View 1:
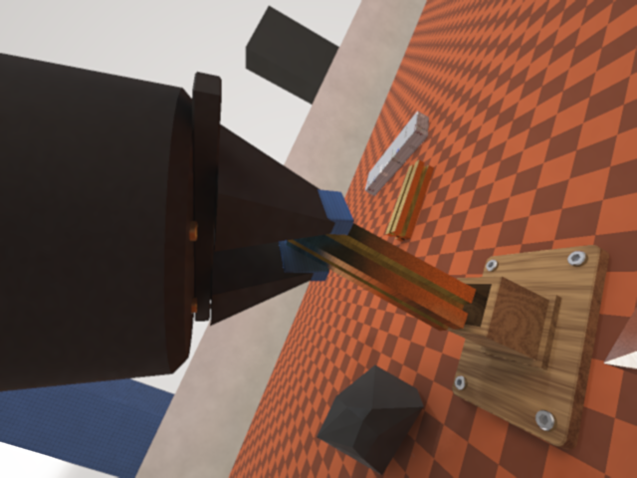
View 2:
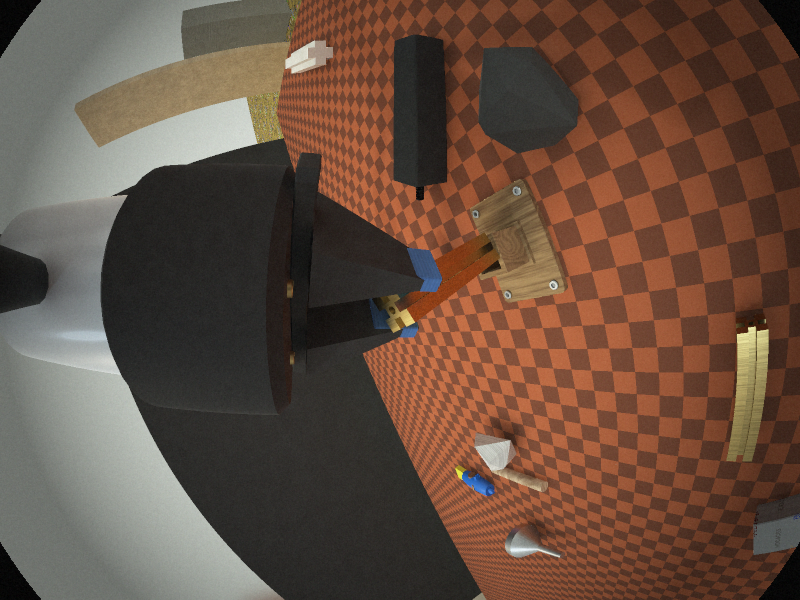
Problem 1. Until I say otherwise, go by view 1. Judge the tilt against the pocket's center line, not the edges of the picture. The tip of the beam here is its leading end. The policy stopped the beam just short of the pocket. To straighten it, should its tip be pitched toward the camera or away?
Its tip should be pitched away from the camera.

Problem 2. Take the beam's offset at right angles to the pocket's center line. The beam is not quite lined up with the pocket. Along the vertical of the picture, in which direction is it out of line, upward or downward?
Downward

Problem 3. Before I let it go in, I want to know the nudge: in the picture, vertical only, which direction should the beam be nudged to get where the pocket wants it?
Up

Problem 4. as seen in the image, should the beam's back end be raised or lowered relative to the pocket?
it should be lowered.

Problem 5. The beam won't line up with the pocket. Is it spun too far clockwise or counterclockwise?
It's spun 7° too far counterclockwise.

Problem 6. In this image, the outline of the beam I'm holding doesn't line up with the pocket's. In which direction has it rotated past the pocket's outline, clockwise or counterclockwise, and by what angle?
Counterclockwise, 7°.

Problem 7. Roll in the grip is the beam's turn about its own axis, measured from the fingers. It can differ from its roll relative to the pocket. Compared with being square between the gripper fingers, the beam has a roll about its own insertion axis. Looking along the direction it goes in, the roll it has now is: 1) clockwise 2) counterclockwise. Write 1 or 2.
1

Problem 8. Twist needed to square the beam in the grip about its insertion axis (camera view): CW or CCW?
CCW

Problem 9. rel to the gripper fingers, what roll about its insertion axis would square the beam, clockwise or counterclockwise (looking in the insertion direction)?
counterclockwise

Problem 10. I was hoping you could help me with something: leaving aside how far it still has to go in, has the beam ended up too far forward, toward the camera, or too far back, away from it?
back

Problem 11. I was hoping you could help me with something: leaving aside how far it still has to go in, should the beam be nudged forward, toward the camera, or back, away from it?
forward

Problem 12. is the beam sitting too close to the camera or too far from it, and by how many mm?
too far from the camera, 0.8 mm
